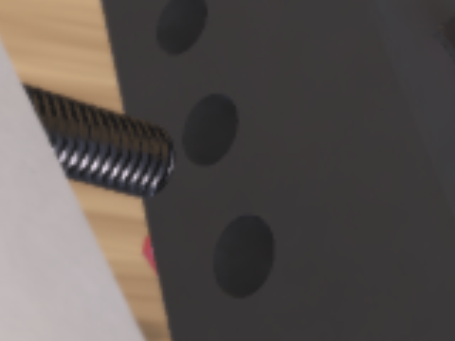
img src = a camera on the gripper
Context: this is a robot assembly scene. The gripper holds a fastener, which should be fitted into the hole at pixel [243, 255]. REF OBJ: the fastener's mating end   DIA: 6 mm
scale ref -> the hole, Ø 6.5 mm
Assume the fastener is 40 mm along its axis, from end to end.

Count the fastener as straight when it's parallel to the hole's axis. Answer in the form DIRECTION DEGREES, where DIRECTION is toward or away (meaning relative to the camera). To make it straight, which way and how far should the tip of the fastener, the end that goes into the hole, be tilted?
toward 8
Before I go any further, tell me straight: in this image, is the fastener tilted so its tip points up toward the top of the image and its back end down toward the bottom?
Yes
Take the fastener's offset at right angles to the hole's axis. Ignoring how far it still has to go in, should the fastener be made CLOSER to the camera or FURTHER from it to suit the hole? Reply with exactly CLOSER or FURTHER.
CLOSER
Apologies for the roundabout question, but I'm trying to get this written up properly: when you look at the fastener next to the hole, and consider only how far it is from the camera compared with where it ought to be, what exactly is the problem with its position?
It's too far from the camera
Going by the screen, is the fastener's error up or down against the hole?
The error is up on the screen.
